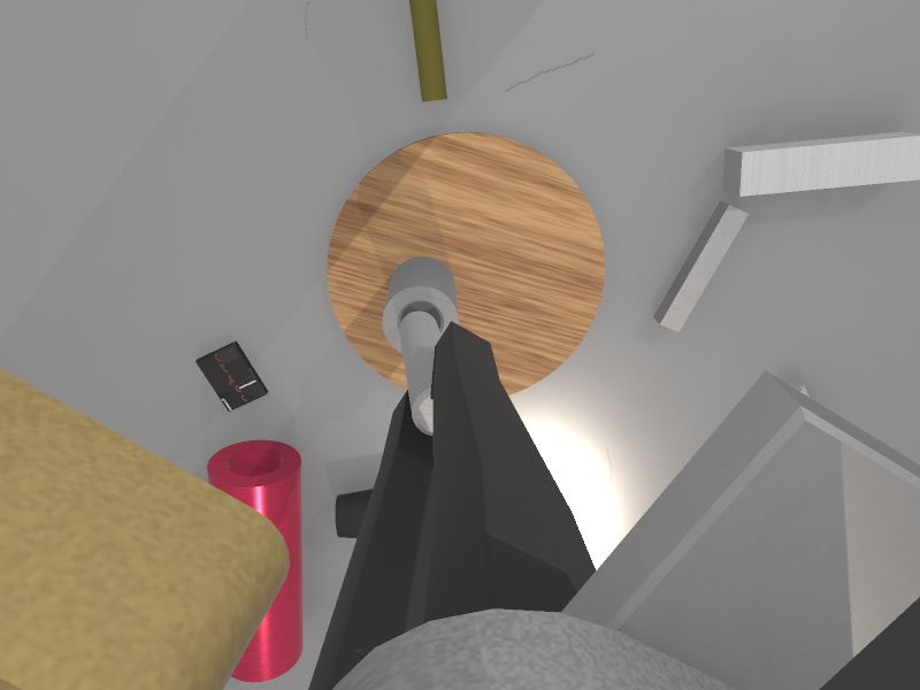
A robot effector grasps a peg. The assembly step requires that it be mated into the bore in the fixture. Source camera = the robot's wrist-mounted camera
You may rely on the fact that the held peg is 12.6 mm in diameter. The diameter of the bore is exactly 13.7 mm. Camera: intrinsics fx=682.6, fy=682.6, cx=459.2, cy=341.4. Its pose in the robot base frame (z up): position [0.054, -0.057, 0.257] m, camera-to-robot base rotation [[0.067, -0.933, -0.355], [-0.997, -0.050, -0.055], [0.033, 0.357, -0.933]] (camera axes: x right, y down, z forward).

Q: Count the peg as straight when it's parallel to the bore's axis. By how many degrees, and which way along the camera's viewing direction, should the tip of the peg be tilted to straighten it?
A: 3° toward the camera

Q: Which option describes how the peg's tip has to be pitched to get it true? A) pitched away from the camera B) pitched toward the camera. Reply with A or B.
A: B

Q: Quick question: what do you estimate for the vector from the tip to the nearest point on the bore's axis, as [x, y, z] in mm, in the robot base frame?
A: [0.5, -0.6, 0.0]

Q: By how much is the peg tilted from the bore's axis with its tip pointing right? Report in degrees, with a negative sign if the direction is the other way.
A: -5

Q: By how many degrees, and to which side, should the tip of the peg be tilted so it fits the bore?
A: 5° to the right

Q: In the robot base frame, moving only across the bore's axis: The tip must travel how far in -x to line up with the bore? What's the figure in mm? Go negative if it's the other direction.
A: -0.5

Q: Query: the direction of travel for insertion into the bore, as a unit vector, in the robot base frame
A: [0.00, 0.00, -1.00]

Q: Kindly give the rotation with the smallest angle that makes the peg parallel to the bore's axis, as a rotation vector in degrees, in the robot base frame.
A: [-5, -3, 0]
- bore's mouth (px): (420, 322)
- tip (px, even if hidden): (418, 328)
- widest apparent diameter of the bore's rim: 41 px
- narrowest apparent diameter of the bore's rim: 39 px
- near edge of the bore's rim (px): (421, 303)
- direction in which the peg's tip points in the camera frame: [-0.13, -0.31, 0.94]
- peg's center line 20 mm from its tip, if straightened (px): (416, 351)
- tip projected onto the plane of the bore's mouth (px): (418, 324)
